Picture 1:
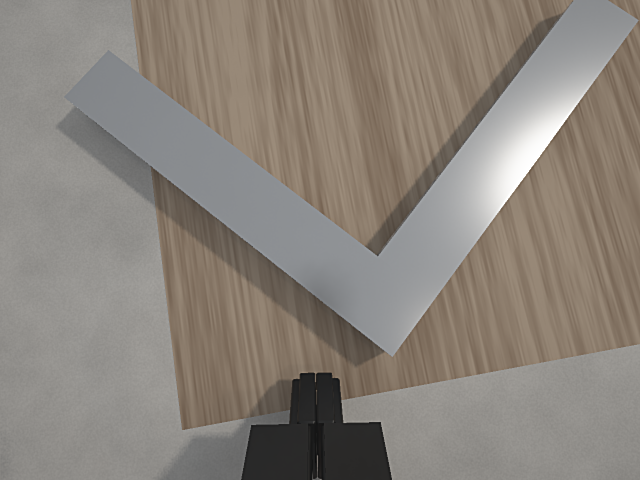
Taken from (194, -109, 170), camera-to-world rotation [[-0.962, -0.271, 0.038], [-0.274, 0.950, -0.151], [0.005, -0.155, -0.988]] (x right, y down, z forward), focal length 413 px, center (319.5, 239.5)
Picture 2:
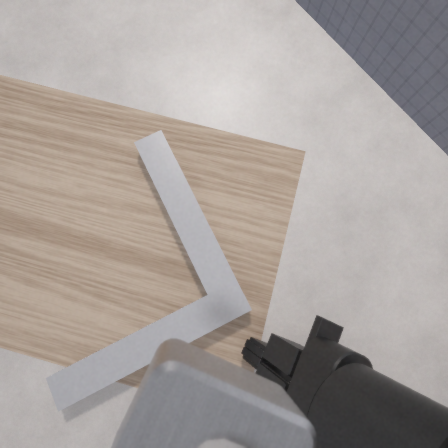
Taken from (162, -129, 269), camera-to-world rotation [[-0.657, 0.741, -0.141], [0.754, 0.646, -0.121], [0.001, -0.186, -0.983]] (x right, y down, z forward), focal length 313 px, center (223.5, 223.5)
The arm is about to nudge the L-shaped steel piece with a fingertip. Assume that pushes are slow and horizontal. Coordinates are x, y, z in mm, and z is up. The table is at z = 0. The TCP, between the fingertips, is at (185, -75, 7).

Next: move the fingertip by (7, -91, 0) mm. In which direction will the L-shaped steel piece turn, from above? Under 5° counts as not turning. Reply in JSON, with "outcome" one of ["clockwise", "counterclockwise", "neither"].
{"outcome": "neither"}

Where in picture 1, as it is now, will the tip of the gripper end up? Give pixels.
(361, 169)
